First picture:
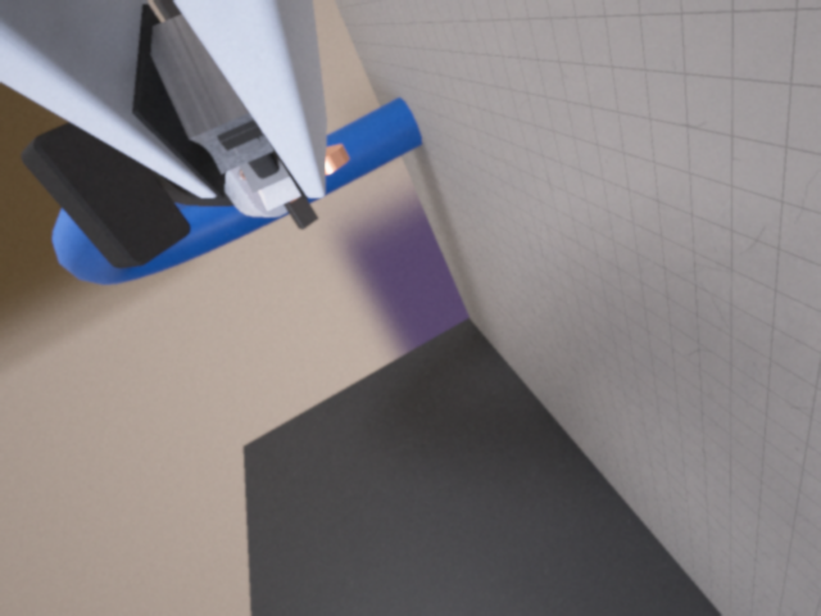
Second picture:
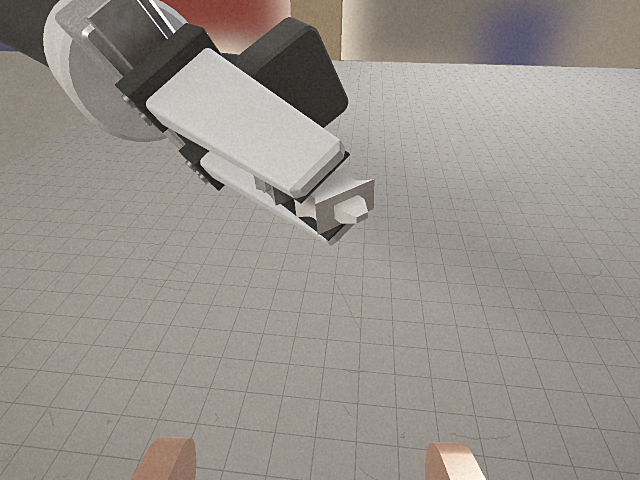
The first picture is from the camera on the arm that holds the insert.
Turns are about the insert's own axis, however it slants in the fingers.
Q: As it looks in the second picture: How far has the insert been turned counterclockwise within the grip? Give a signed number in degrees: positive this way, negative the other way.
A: -26
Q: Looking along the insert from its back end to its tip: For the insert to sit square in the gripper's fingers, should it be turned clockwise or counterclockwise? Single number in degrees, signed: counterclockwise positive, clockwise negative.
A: -26
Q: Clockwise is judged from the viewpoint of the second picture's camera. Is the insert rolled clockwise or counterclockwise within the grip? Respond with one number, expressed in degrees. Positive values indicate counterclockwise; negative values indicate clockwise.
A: -26
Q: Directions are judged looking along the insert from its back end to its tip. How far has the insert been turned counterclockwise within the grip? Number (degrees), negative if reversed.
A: +26
